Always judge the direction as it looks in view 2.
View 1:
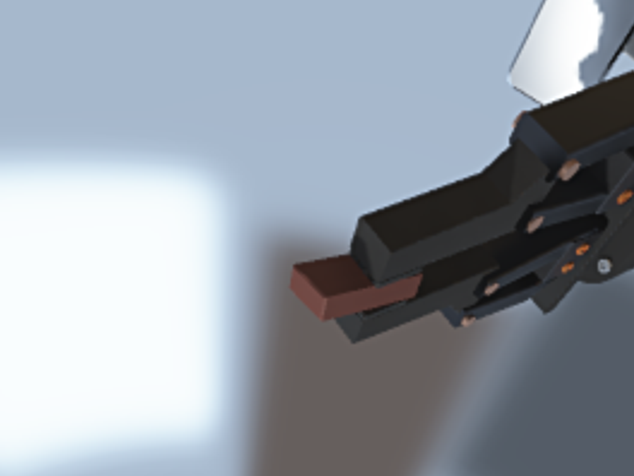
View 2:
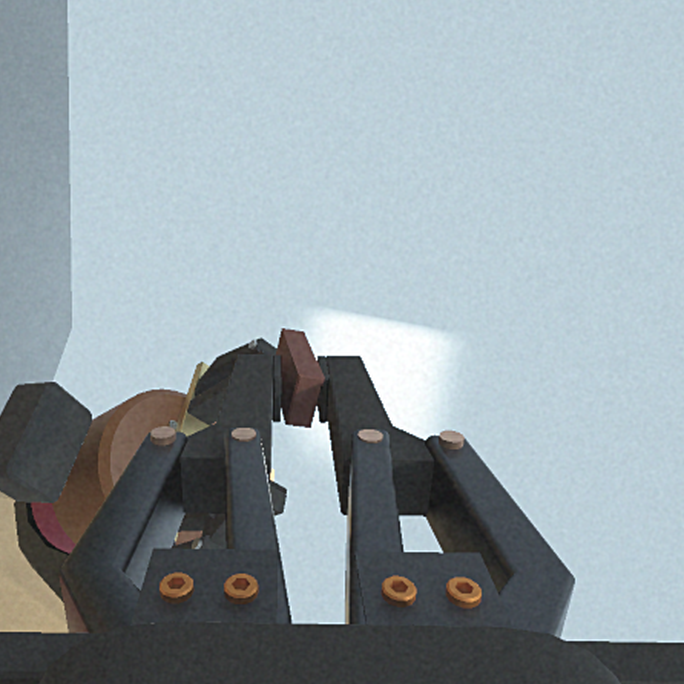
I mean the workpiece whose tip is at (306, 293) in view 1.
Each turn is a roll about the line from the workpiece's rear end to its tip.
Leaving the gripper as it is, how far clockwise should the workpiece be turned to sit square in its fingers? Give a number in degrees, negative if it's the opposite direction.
-12
